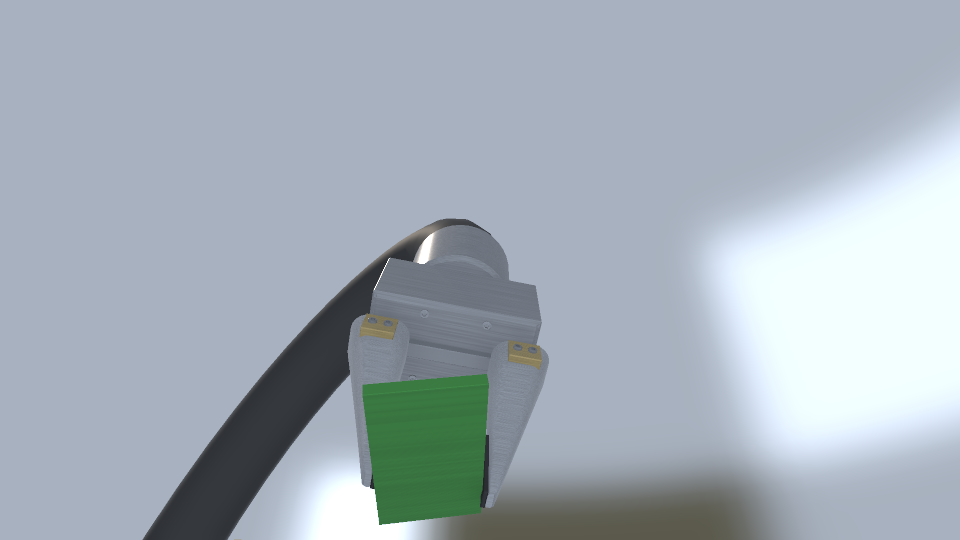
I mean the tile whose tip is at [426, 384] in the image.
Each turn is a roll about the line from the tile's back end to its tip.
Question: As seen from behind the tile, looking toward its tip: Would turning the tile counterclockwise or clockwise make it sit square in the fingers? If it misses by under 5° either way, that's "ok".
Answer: counterclockwise
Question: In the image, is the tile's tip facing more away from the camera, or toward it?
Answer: toward
